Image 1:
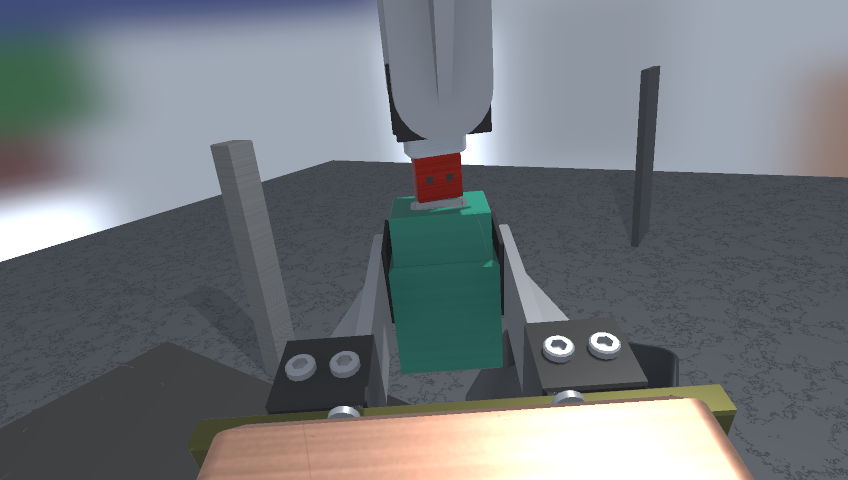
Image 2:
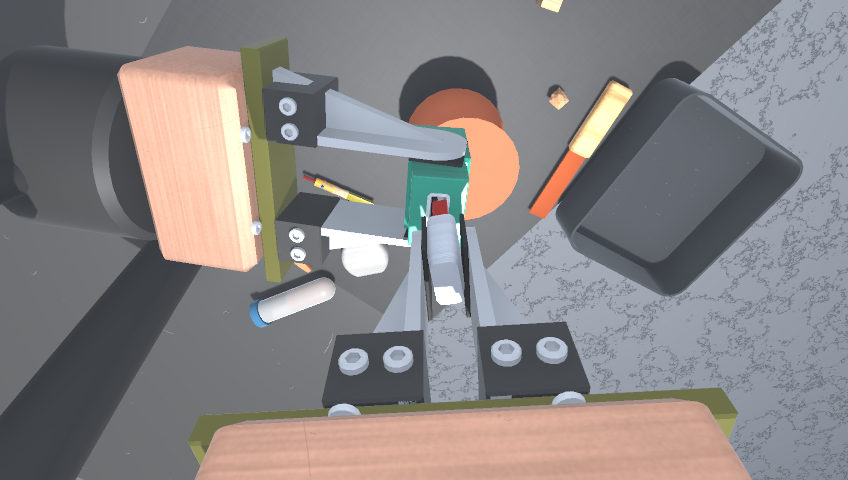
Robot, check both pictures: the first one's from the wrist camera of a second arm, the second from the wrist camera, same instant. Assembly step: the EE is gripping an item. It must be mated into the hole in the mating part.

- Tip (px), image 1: [439, 197]
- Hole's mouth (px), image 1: [438, 203]
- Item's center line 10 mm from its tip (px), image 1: [436, 160]
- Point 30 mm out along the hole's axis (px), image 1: [429, 82]
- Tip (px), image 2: [442, 216]
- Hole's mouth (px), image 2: [437, 214]
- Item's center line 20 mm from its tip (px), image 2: [444, 250]
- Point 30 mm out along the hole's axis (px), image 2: [439, 267]
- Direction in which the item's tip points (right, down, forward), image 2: [0.00, -0.52, 0.85]
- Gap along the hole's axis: 1.1 mm
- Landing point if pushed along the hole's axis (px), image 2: [442, 215]
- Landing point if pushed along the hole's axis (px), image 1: [439, 201]

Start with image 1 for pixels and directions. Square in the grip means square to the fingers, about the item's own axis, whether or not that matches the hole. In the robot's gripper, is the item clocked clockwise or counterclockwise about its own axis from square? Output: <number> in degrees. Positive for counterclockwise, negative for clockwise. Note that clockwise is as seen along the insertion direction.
6.4

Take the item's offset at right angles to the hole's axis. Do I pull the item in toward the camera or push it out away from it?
Pull it in toward the camera, 1.7 mm.

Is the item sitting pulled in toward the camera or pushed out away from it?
Pushed out away from the camera, 1.7 mm.

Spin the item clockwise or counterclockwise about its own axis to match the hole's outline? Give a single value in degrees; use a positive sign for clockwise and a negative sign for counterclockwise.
15.3

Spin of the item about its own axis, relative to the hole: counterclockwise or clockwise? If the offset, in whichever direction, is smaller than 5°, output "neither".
Counterclockwise
